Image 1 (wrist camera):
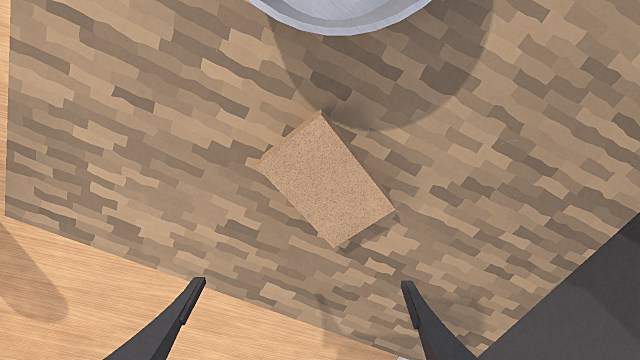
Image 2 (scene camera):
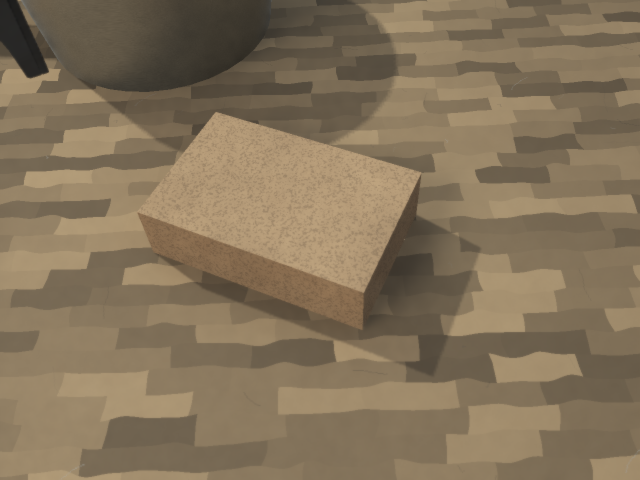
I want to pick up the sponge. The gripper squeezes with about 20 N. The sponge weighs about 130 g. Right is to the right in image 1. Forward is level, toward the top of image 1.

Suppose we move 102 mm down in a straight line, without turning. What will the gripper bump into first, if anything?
The sponge
